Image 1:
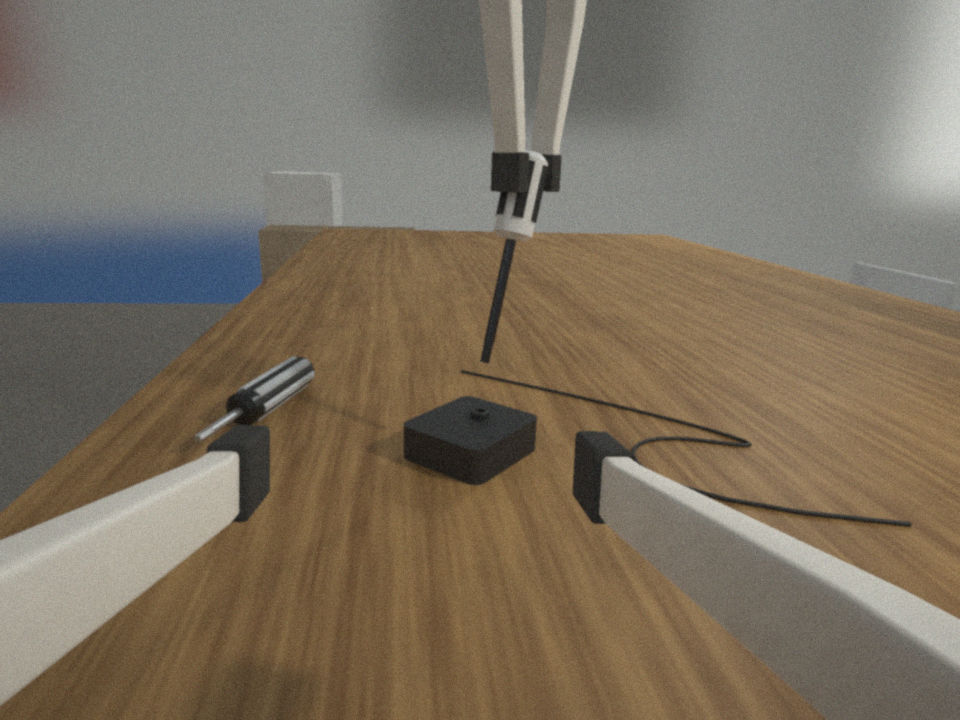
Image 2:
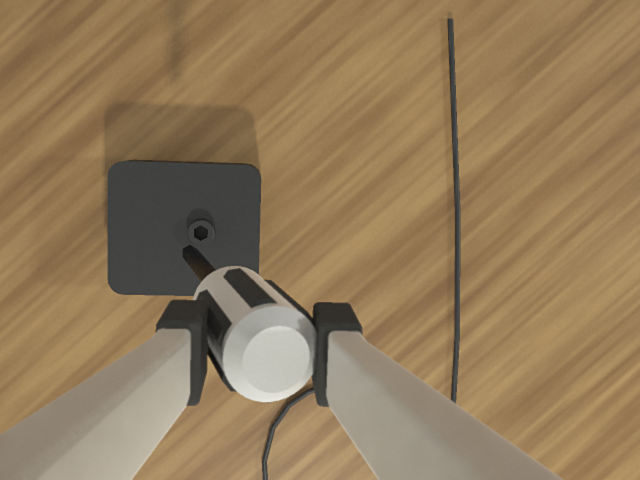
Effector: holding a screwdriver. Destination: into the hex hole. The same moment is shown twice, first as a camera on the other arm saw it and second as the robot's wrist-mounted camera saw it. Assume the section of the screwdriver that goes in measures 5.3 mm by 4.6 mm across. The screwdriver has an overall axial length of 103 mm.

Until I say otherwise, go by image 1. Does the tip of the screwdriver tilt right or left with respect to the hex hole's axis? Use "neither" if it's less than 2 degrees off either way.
left

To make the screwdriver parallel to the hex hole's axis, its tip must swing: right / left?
right

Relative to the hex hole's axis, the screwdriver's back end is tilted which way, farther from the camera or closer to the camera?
farther

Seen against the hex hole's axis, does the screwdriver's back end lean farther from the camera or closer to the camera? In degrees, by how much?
11 degrees farther

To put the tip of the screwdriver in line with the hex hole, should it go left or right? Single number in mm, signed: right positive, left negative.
-1.5

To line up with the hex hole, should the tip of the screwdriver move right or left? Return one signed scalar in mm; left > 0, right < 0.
1.5

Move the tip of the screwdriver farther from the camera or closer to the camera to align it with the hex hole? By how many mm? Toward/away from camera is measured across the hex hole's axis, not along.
2.5 mm farther

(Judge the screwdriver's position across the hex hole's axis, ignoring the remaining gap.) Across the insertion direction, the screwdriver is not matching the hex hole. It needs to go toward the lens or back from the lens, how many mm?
Back from the lens, 2.5 mm.
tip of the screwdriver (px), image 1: (484, 362)
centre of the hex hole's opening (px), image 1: (480, 410)
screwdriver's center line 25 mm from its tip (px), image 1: (495, 313)
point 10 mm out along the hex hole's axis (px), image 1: (480, 392)
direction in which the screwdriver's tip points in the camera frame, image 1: [-0.21, 0.97, 0.10]
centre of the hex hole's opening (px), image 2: (200, 233)
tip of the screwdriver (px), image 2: (189, 252)
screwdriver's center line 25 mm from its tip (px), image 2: (202, 269)
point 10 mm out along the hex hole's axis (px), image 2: (198, 237)
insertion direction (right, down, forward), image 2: [-0.08, -0.12, 0.99]
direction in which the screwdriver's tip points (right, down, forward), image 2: [-0.34, -0.16, 0.93]
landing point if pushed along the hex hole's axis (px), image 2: (197, 240)
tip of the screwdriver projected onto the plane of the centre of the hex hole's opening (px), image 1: (482, 412)
